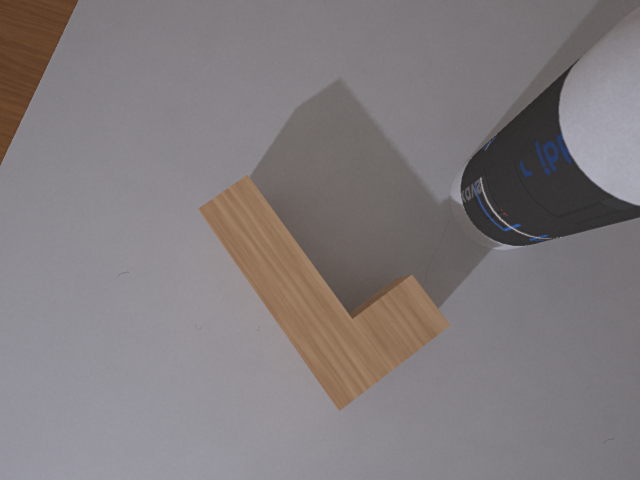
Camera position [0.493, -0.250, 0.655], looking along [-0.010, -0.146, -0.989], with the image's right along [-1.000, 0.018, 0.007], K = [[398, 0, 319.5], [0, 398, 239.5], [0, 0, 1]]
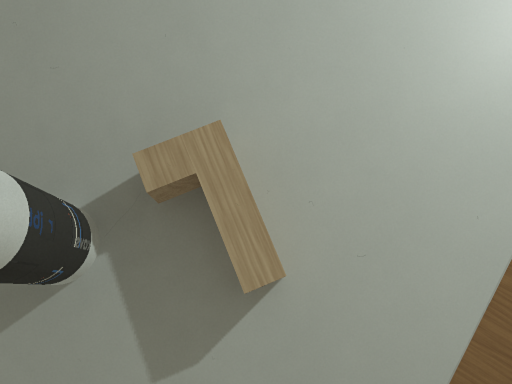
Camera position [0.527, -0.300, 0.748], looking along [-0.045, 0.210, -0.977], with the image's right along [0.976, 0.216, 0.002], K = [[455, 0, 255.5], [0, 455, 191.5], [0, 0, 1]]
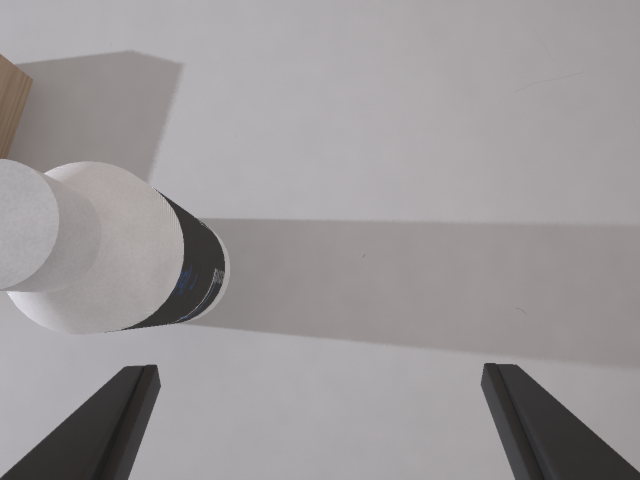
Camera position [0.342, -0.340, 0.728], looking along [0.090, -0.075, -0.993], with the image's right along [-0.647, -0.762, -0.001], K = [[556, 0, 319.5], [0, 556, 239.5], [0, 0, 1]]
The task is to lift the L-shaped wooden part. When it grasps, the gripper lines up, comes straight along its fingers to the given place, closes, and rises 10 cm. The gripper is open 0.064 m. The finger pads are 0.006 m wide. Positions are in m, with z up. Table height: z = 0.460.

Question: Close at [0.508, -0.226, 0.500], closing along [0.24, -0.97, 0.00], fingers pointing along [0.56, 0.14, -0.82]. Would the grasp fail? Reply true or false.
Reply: true
